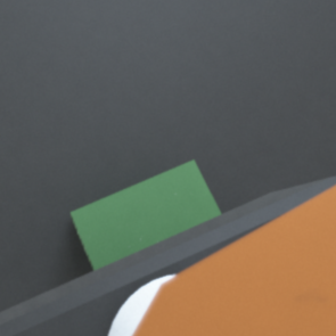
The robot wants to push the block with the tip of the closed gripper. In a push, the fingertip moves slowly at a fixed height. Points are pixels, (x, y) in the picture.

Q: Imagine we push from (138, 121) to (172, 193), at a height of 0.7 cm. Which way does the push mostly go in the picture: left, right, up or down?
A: down

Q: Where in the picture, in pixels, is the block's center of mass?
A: (141, 220)

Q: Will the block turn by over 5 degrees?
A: Yes.
